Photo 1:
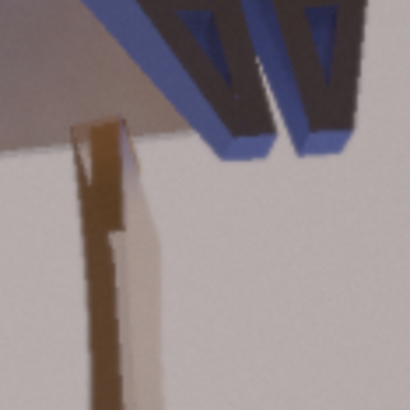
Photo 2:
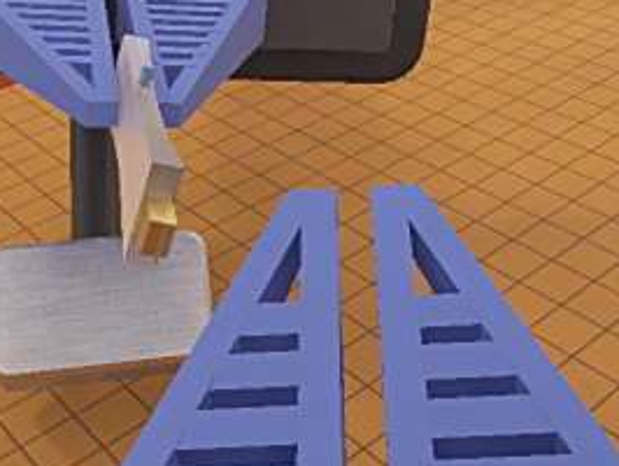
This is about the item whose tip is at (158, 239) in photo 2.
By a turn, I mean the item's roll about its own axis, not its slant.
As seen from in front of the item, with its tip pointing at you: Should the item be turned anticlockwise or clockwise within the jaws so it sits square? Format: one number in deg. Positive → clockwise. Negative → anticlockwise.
-12
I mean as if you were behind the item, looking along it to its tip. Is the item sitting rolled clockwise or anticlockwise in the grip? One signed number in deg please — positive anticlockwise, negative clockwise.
12
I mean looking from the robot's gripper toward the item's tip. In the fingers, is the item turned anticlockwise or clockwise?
anticlockwise
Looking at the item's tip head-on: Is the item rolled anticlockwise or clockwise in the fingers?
clockwise
